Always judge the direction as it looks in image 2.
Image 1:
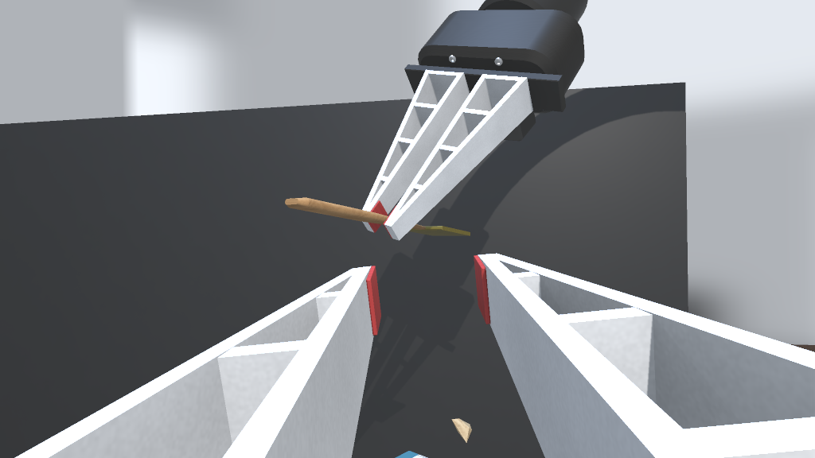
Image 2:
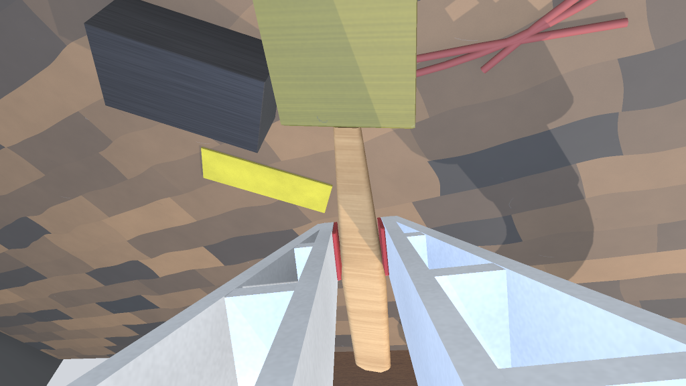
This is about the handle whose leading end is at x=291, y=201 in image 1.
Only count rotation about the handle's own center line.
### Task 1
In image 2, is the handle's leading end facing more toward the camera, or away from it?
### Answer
away
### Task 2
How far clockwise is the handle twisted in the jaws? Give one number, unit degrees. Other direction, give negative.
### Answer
14.6
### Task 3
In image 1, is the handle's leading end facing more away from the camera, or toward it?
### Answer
toward
